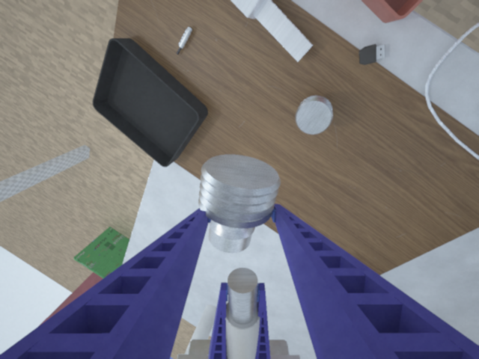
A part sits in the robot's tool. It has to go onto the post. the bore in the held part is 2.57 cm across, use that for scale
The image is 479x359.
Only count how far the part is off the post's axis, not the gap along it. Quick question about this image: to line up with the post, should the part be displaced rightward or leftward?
It should be displaced rightward.
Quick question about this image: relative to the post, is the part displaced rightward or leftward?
It's displaced leftward.
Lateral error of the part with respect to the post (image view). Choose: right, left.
Left
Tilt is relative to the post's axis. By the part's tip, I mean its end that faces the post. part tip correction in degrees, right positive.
10
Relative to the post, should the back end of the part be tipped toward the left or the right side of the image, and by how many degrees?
Toward the left side, 10 degrees
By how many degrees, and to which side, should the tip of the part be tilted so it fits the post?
10° to the right
